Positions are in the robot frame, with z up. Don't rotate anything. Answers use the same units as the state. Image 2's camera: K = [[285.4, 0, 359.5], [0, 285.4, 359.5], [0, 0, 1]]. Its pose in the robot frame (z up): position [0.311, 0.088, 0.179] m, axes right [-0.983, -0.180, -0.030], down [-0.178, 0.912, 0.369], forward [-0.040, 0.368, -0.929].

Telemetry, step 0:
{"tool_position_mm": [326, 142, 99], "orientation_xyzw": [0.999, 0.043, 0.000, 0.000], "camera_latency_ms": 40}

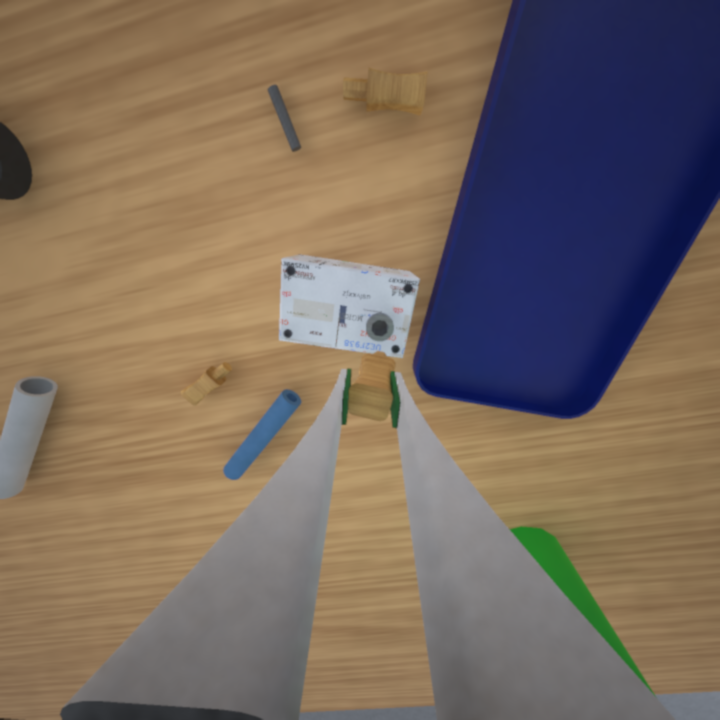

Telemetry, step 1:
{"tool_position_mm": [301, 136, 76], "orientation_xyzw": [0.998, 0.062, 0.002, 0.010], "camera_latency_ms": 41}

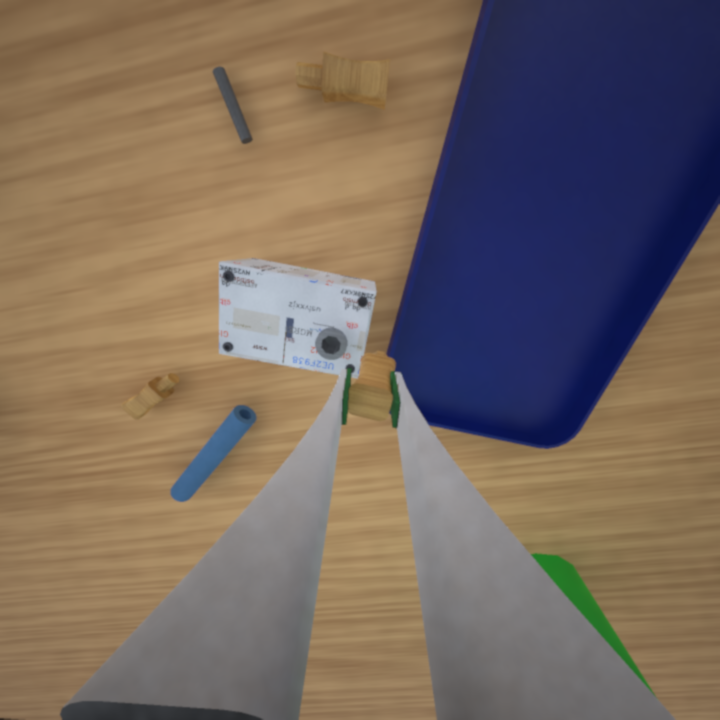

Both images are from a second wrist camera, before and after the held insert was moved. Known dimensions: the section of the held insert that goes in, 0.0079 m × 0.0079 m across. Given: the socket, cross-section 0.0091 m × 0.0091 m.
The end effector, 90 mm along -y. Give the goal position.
[301, 46, 76]

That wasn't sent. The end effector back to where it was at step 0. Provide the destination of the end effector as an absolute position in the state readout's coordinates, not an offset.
[326, 142, 99]
